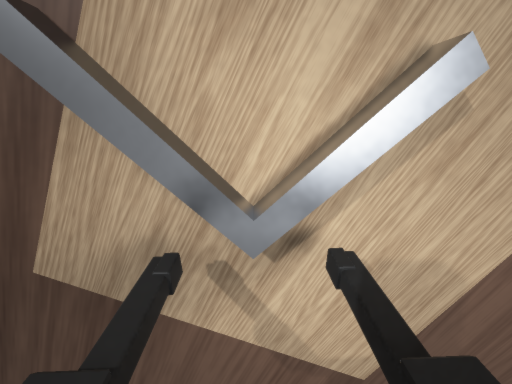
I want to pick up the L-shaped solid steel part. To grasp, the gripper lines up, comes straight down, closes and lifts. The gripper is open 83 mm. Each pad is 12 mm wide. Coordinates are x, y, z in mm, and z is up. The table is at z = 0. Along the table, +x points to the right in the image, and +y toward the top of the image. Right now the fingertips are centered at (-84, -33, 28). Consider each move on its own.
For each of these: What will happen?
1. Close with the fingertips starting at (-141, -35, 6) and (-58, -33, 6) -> It slips out as the fingers close.
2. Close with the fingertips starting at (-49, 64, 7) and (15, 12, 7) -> It swings in the fingers, since they grip too far from its center of mass.
